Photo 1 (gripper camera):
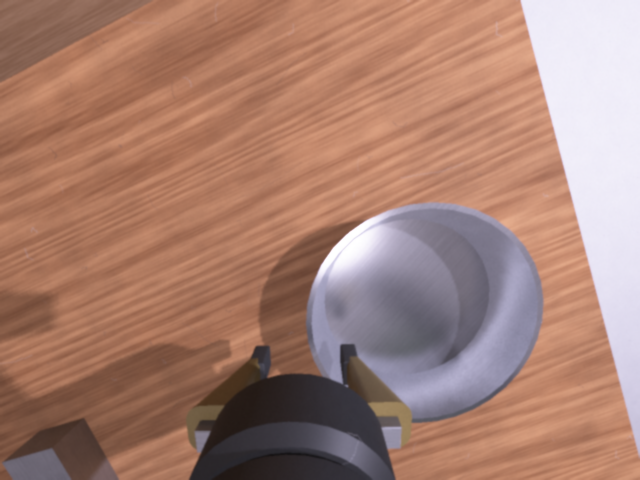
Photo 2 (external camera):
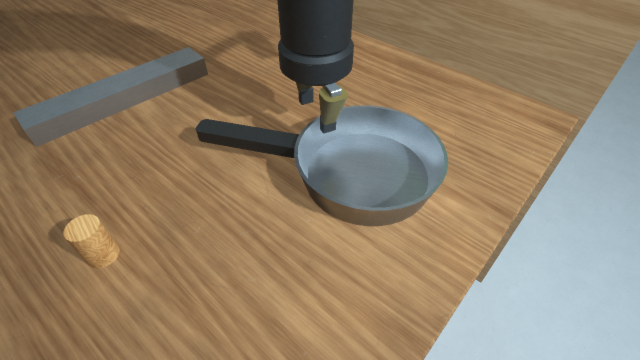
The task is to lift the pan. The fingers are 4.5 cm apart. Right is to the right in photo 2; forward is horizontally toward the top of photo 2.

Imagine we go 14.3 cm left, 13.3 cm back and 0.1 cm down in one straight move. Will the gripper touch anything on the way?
Yes.
